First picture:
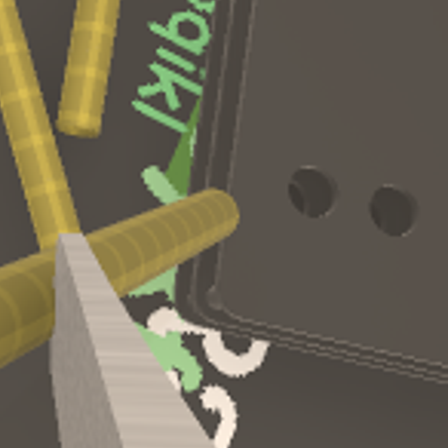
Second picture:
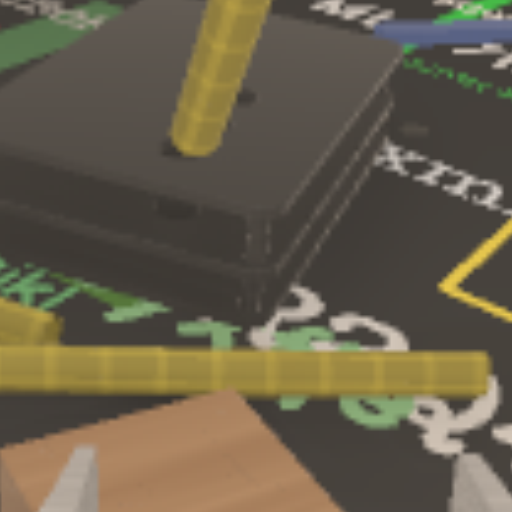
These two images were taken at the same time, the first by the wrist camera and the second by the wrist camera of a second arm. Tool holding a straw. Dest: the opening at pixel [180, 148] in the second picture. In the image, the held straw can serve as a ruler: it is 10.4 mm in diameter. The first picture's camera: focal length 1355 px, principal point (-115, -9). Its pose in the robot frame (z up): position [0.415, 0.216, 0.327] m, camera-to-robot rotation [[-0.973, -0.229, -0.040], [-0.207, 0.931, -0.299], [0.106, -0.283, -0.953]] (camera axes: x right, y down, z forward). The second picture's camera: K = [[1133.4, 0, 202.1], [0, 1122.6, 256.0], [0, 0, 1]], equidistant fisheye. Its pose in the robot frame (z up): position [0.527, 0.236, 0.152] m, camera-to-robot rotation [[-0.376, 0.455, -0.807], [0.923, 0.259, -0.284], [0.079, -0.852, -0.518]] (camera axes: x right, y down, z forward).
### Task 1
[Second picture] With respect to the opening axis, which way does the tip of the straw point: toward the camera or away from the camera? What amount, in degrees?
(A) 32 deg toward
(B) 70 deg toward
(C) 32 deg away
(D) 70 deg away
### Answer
C

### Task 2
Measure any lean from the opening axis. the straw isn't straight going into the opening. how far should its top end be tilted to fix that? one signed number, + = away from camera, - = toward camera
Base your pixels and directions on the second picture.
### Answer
+32°

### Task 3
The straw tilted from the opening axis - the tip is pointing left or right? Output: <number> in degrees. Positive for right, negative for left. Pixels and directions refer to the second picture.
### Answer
-7

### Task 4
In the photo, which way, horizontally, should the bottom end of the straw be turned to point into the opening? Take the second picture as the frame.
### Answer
Right

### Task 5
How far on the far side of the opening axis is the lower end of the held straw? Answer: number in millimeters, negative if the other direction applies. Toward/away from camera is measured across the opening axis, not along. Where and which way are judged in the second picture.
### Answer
-31.1

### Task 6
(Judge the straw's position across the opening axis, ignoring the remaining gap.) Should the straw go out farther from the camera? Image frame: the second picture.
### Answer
Yes
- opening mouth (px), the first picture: (313, 191)
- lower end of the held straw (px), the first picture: (213, 214)
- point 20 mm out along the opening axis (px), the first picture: (352, 178)
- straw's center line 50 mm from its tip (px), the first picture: (159, 239)
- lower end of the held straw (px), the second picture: (195, 135)
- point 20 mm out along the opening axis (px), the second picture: (186, 72)
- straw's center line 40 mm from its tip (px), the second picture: (233, 18)
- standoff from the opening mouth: 18.5 mm
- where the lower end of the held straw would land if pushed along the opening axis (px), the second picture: (188, 211)
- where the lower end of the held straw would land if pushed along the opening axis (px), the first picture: (185, 224)
